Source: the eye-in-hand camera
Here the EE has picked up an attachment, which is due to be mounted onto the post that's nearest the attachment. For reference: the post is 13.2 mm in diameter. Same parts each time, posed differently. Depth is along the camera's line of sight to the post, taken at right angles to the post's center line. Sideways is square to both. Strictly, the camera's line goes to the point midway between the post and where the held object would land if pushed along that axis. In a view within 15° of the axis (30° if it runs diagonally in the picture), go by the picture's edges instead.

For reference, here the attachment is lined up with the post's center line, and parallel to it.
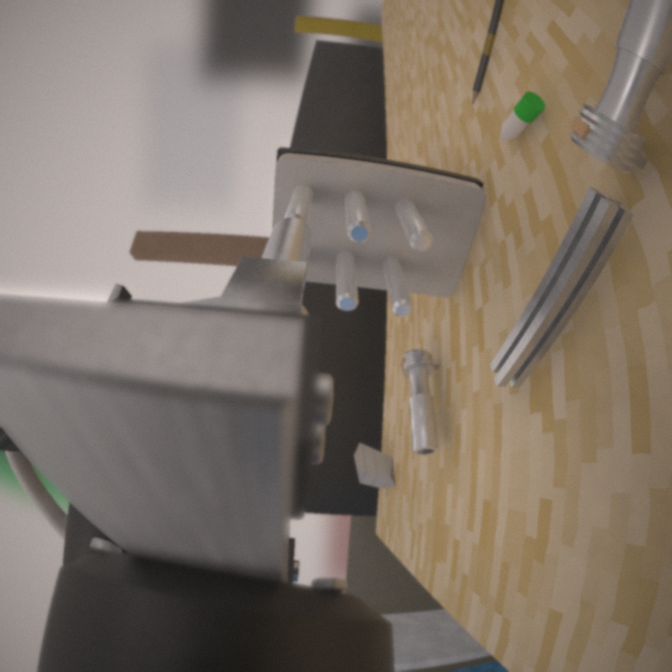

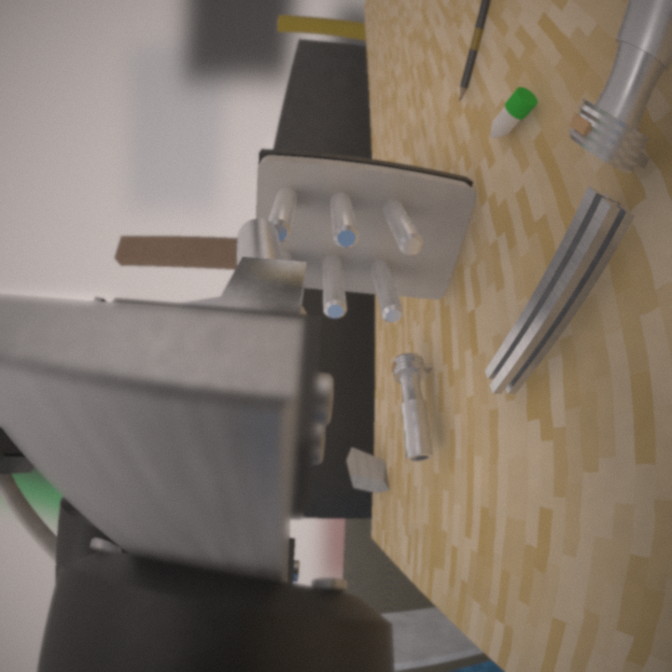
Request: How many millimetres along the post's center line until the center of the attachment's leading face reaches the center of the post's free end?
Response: 4.0 mm
